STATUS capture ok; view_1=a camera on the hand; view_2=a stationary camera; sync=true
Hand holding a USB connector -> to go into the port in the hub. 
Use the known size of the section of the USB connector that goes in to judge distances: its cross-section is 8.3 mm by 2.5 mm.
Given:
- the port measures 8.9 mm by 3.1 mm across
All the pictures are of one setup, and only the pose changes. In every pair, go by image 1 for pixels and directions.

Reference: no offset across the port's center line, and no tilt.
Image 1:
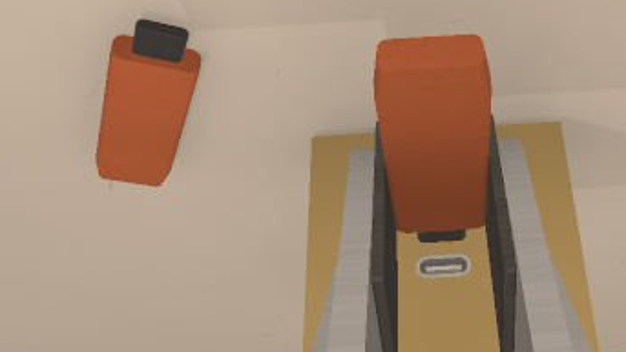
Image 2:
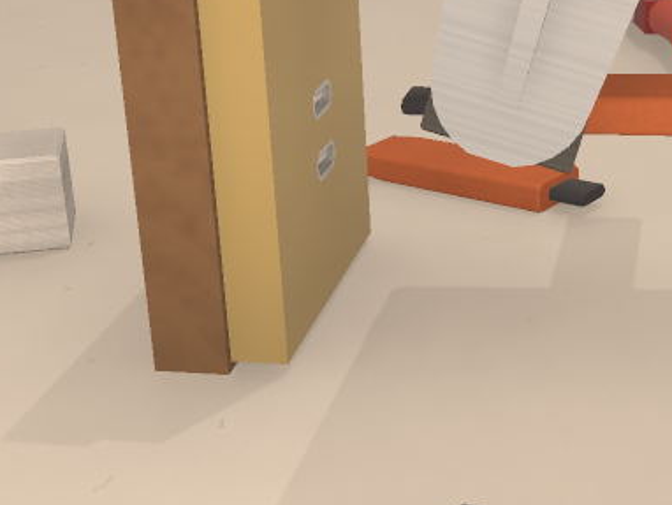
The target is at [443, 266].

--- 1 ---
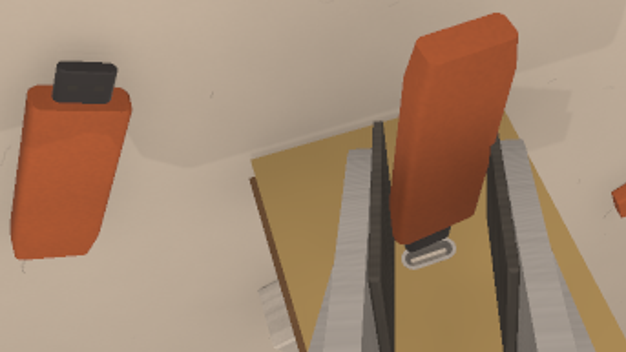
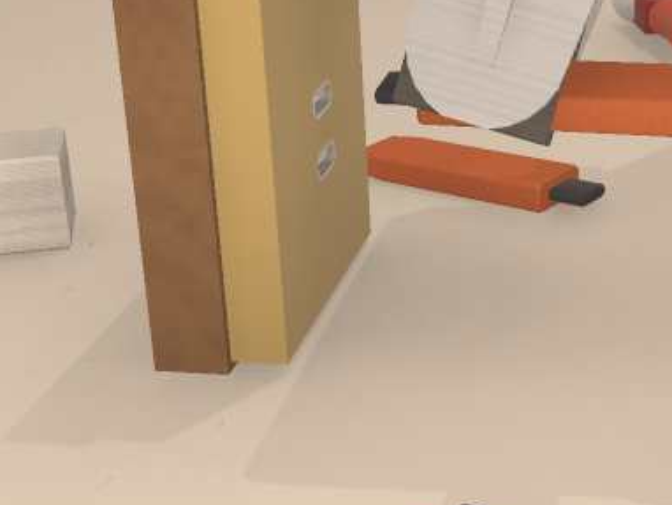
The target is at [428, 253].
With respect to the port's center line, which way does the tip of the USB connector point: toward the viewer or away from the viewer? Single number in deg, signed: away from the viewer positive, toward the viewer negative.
-2
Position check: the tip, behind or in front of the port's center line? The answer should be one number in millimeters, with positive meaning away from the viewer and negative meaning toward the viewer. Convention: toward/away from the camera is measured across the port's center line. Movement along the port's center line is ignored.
-2
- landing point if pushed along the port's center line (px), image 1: [425, 262]

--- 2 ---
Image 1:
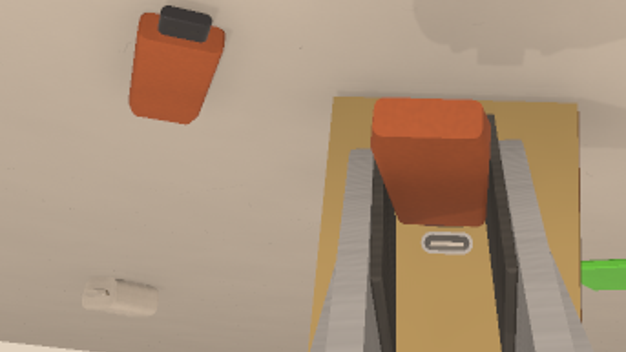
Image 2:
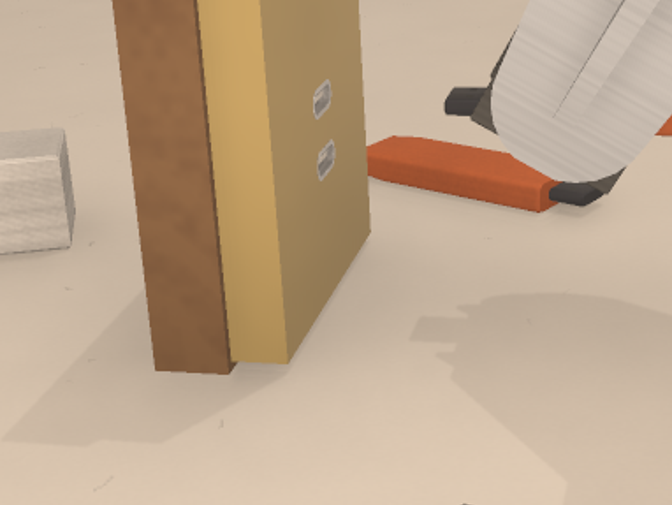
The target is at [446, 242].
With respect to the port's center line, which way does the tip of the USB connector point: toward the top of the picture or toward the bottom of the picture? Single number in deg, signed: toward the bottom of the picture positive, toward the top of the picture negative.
0
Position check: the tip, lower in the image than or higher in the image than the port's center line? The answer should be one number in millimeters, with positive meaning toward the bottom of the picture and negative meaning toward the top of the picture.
0
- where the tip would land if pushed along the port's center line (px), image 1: [447, 242]

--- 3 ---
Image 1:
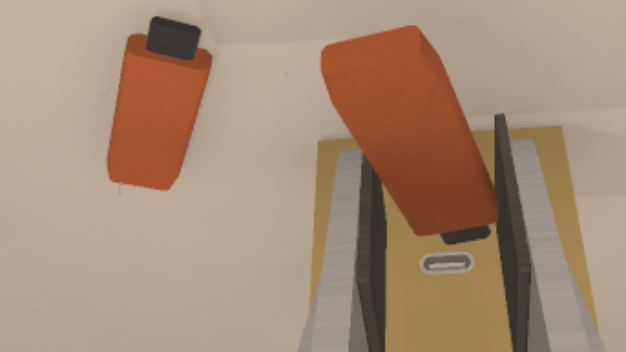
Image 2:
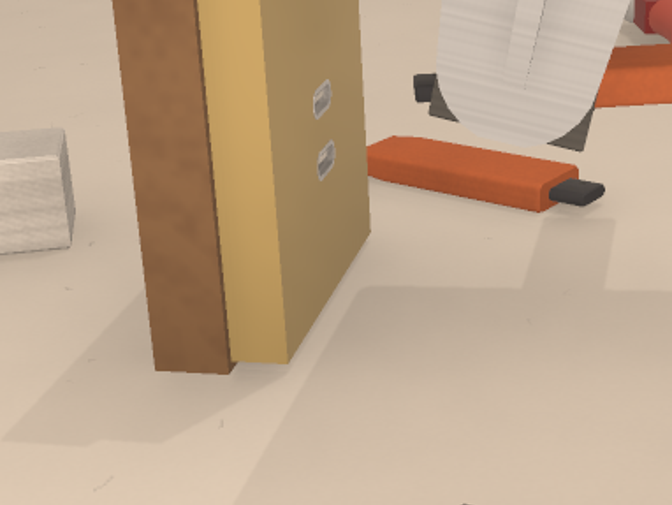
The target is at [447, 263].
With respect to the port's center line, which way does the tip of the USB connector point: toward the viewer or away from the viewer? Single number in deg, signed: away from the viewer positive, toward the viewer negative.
+1
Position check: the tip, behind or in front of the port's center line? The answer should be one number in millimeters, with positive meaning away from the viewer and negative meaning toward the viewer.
-3
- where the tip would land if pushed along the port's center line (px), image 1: [467, 275]

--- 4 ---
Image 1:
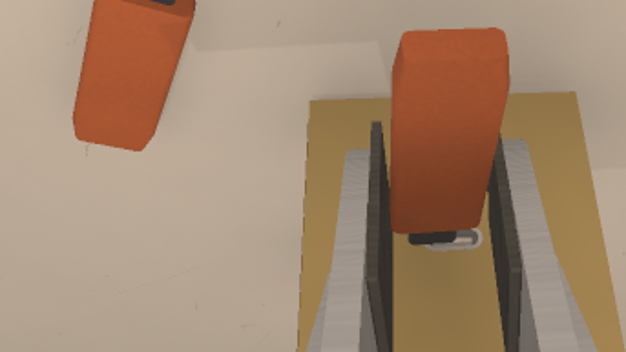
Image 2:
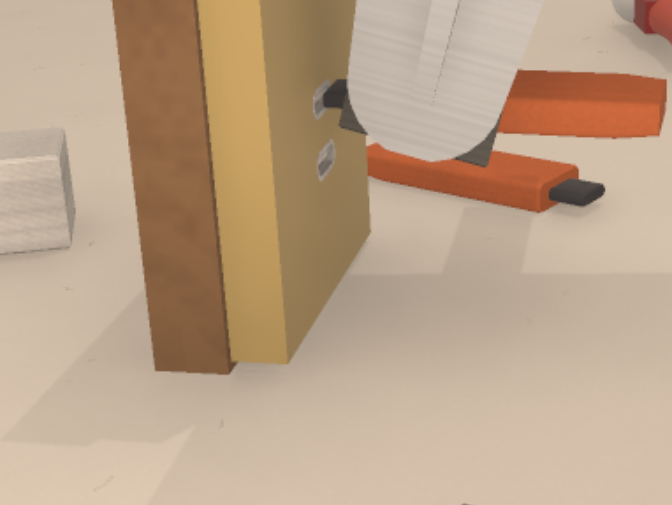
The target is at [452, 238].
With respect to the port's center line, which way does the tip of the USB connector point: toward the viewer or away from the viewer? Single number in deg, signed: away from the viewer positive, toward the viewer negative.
-1
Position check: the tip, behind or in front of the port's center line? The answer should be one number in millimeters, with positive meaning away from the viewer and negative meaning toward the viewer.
0
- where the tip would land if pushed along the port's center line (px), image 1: [432, 238]
